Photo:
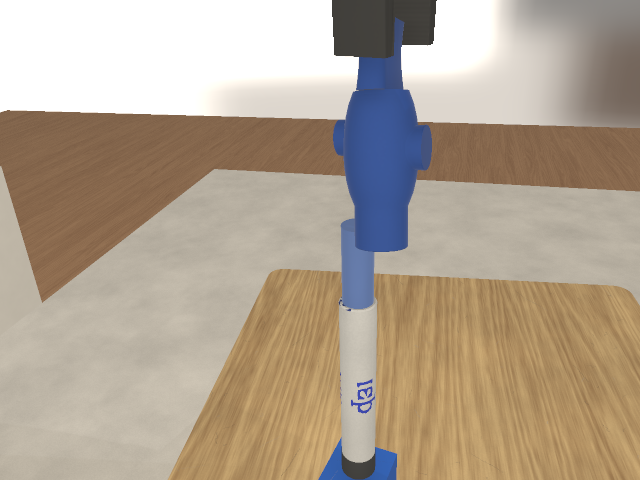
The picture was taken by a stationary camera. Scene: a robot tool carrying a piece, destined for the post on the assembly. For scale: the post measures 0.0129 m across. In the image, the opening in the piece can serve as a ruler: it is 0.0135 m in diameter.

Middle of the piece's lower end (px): x=381, y=246
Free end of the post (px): x=357, y=225
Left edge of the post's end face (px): x=340, y=225
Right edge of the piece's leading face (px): x=407, y=246
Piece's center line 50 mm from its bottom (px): x=380, y=88
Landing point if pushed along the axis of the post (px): x=380, y=261

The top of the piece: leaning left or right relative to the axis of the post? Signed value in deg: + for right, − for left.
-1

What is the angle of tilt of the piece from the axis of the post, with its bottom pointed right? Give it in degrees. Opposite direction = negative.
1

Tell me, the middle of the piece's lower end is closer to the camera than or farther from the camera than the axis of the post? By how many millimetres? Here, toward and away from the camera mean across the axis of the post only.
Closer, 29 mm

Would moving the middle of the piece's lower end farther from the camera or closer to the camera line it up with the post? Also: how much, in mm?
Farther, 29 mm

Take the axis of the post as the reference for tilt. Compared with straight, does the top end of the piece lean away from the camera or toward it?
away

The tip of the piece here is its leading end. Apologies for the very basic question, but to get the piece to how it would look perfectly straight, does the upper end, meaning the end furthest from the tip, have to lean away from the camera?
No
